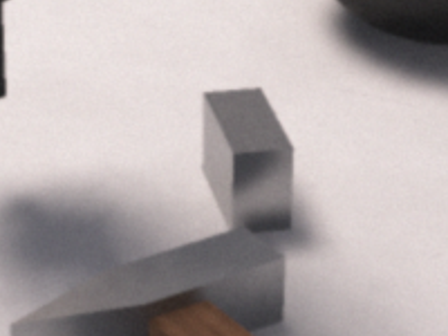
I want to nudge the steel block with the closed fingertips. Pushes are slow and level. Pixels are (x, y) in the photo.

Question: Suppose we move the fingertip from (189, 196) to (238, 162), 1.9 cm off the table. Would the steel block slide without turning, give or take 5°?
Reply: No
